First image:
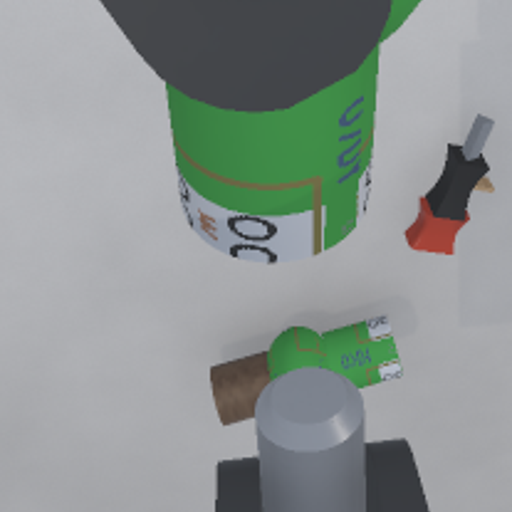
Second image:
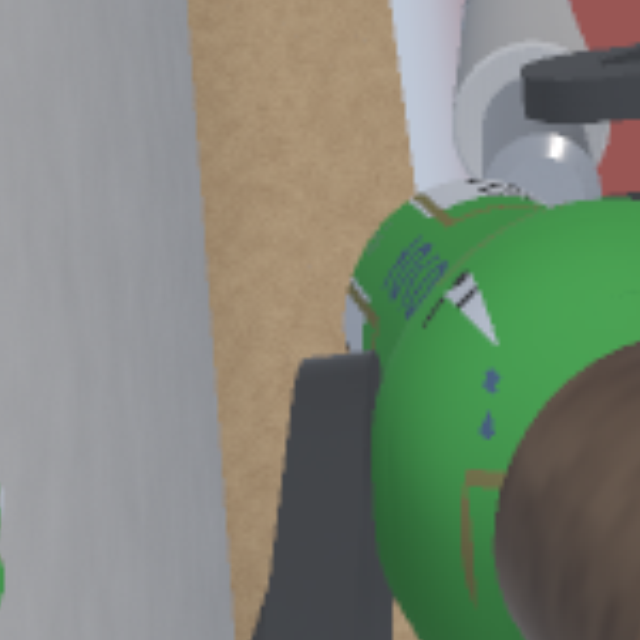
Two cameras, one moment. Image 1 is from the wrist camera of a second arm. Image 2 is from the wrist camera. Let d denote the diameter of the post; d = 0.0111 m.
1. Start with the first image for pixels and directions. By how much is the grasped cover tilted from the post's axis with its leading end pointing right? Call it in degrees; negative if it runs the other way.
-1
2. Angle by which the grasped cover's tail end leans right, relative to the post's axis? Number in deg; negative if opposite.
1
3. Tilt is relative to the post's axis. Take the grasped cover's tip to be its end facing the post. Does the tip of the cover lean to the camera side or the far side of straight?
It leans to the far side, by 16°.
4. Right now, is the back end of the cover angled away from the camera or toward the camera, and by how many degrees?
Toward the camera, 16 degrees
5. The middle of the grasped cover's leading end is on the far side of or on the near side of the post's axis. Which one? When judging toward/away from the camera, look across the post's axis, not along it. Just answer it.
Far side
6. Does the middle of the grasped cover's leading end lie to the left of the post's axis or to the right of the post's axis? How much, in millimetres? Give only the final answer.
Left, 2.2 mm
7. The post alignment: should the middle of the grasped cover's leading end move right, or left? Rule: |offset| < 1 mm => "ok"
Right
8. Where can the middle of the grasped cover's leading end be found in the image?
[275, 188]
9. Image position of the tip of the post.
[308, 394]
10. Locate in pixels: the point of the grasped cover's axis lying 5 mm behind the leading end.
[274, 152]
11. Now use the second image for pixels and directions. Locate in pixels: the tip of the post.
[542, 200]
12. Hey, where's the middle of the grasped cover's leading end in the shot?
[464, 303]
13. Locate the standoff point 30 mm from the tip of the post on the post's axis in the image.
[557, 311]
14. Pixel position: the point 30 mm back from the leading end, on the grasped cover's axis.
[602, 445]
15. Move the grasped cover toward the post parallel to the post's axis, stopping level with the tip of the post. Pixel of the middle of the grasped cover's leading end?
[468, 229]
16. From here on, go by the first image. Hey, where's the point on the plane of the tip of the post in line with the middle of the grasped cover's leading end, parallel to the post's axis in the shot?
[285, 349]
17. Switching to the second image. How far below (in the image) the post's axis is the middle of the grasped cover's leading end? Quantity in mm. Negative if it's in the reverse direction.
2.5
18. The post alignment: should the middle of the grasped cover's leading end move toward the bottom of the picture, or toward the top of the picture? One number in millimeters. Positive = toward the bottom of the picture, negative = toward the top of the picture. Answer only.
-2.5
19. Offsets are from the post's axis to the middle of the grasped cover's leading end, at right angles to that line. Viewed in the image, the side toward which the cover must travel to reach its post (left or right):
Right
